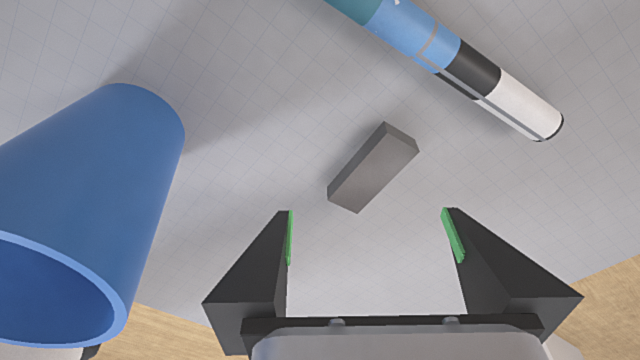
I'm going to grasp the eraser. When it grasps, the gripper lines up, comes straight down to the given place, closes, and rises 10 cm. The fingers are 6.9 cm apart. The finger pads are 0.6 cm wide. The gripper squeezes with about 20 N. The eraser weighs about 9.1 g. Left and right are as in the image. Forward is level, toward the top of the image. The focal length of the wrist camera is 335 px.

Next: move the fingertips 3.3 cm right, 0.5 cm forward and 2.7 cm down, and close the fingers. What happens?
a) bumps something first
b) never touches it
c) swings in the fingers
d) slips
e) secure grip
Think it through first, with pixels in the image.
Open fingertips: [359, 170] and [492, 167]
Their height above the table: 0.7 cm
Way in: a finger hits the eraser at [357, 171].
Answer: a
